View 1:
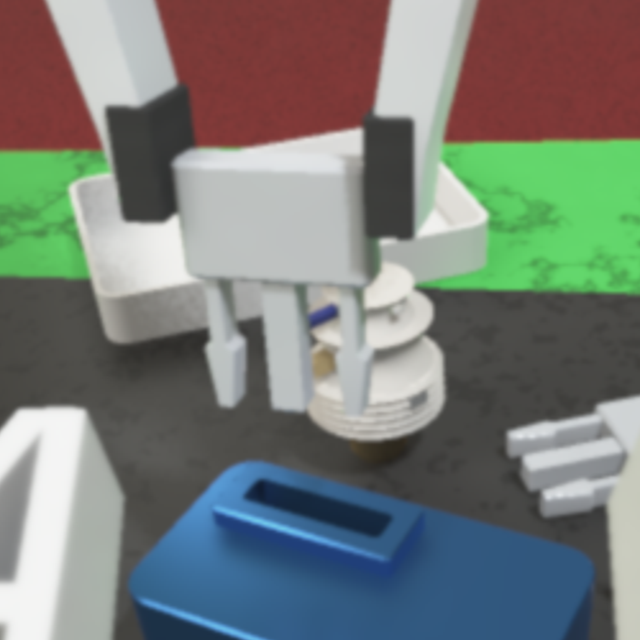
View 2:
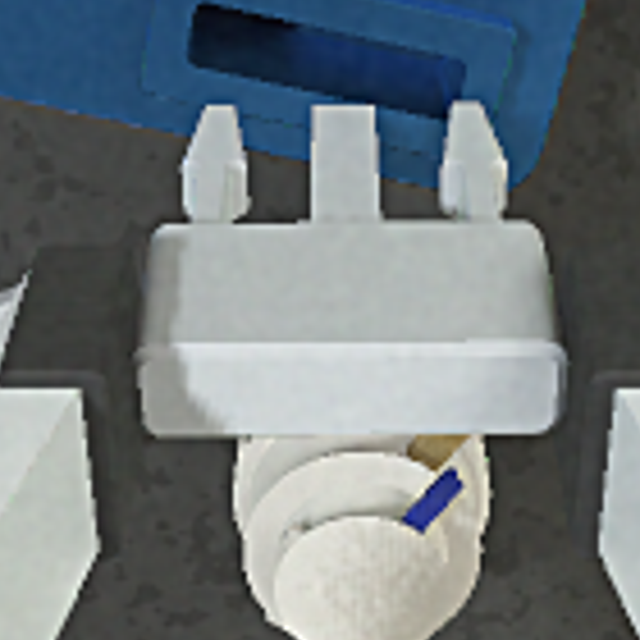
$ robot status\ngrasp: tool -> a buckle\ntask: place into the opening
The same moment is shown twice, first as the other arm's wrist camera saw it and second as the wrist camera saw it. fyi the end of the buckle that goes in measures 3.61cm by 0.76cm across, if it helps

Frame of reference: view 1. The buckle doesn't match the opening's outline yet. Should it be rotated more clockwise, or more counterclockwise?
It should be rotated more clockwise.
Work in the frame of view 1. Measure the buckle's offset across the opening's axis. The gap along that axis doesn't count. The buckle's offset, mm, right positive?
-2 mm
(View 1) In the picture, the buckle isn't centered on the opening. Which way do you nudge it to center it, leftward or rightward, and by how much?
Rightward, 2 mm
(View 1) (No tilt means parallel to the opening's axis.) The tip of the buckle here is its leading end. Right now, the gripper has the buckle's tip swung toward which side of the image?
Left
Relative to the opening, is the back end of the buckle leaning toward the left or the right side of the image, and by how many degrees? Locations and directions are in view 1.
Toward the right side, 2 degrees
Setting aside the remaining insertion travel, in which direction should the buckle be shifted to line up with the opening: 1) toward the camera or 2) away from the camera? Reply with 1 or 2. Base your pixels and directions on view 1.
1
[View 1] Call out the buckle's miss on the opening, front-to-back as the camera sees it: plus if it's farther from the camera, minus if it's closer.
+1 mm
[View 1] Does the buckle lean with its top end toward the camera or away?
away
